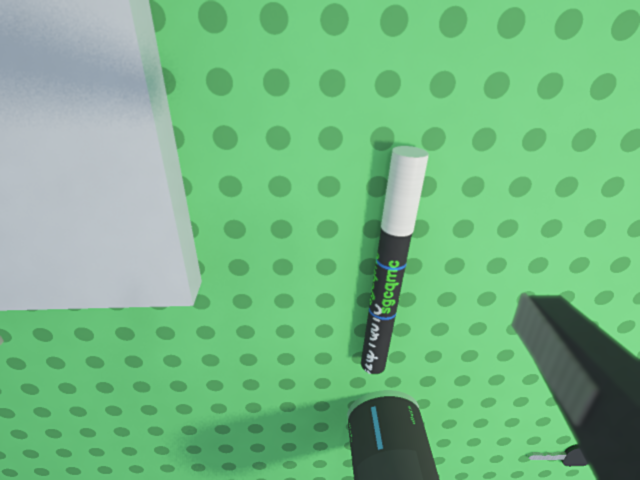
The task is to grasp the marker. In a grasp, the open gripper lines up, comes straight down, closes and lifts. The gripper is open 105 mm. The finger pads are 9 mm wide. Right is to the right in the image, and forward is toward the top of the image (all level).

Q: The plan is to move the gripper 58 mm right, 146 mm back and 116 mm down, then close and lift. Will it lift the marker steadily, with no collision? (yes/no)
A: yes

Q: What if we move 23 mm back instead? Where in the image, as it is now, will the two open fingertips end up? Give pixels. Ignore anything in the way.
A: (37, 400) and (491, 383)

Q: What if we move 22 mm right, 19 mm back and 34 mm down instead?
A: (171, 289) and (520, 279)
